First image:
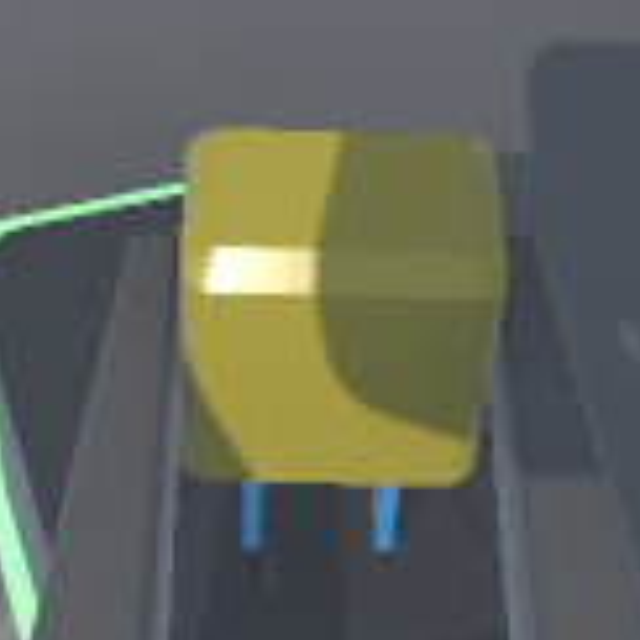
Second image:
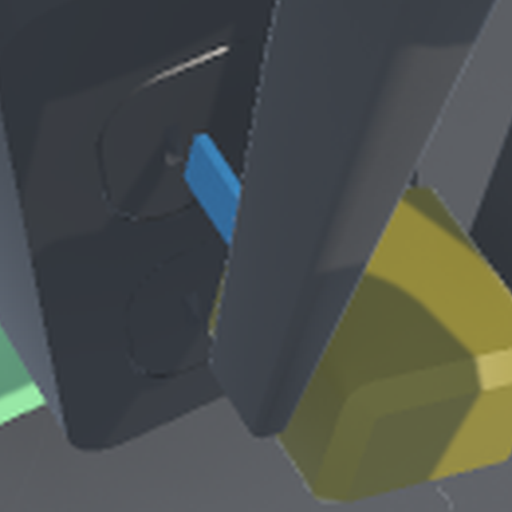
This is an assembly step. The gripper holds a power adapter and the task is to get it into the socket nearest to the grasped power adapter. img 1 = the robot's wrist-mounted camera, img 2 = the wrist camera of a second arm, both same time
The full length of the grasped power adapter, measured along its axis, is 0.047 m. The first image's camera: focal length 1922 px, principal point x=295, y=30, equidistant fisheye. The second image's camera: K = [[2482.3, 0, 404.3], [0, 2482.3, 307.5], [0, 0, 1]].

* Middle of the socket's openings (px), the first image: x=323, y=550
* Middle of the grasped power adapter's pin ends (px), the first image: x=316, y=526
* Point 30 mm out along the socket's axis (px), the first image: x=331, y=349
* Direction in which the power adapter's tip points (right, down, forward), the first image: [-0.04, 0.76, 0.64]
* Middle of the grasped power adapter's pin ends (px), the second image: x=242, y=145
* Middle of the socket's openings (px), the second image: x=222, y=123
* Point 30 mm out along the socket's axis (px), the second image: x=350, y=307
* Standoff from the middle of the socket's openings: 4 mm
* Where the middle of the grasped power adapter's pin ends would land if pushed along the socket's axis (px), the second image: x=227, y=123
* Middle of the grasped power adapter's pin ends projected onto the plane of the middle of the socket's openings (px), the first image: x=315, y=548

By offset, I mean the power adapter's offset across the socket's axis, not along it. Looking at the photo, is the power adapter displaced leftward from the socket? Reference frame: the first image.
Yes

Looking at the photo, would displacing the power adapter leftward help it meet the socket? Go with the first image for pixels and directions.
No

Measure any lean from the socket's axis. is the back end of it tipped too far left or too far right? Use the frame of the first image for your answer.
right

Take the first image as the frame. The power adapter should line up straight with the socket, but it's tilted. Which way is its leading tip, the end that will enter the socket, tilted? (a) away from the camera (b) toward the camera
a

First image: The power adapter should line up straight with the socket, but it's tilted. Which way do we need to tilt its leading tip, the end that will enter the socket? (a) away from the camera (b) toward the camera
b

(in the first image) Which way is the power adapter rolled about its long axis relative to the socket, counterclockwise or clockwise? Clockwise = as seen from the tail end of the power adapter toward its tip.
Clockwise
